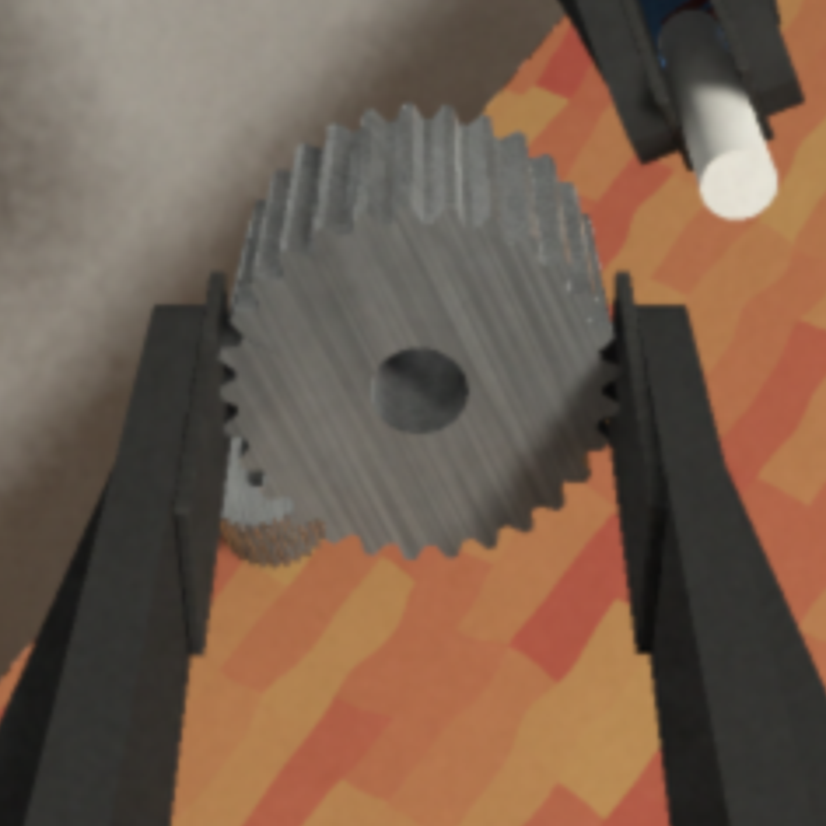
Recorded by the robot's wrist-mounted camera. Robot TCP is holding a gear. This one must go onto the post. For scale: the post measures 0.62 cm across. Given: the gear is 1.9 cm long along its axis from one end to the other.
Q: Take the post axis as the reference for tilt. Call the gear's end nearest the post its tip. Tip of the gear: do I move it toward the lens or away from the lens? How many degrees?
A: Toward the lens, 4°

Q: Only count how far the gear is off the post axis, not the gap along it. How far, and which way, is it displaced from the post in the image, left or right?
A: 25.9 mm left

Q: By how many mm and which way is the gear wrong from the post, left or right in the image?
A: 25.9 mm left
